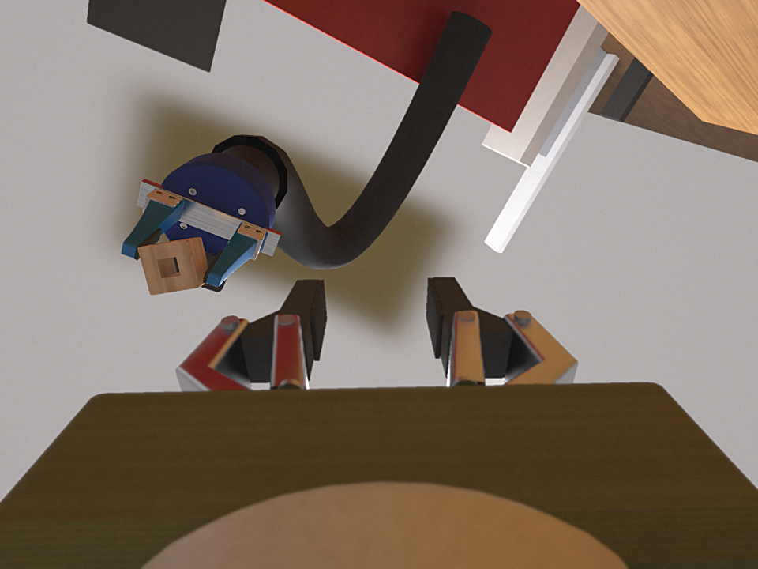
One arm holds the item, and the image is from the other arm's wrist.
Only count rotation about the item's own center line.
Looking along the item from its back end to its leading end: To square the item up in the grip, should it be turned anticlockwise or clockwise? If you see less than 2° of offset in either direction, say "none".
Anticlockwise

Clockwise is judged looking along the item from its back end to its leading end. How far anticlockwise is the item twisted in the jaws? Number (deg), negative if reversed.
-31.7
